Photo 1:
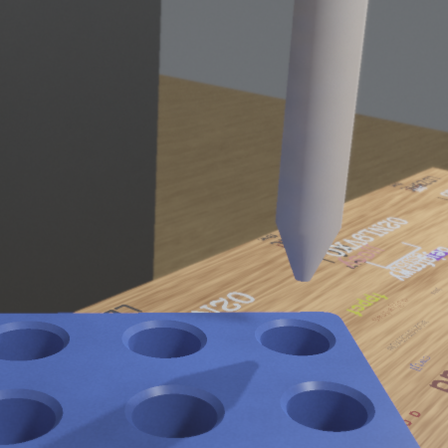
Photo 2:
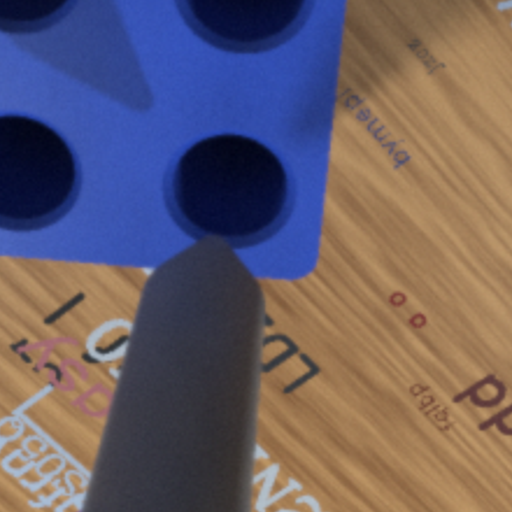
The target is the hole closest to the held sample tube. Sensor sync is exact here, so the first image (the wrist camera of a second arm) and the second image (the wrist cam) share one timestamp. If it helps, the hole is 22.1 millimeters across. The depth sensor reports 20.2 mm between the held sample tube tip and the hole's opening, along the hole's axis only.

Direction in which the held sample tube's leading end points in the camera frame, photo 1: [-0.08, 0.93, 0.37]
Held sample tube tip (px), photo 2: (213, 246)
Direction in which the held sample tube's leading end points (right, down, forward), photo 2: [0.01, -0.34, 0.94]

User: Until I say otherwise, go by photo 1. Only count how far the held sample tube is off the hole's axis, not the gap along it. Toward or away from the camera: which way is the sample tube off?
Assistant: Toward the camera

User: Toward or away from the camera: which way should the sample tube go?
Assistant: Away from the camera
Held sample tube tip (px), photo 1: (302, 278)
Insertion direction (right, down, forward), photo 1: [-0.09, 0.92, 0.37]
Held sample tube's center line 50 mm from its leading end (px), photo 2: (177, 456)
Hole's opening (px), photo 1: (295, 336)
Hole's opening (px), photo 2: (229, 190)
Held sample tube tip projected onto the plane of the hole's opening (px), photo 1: (296, 338)
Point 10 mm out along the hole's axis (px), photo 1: (298, 307)
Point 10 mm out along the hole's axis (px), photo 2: (224, 217)
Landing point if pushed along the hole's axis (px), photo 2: (223, 190)
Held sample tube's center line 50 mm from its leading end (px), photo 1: (319, 114)

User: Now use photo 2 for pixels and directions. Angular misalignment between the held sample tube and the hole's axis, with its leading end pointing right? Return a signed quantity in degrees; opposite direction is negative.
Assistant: 0

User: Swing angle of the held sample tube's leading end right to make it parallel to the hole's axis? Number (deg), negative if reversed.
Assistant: 0
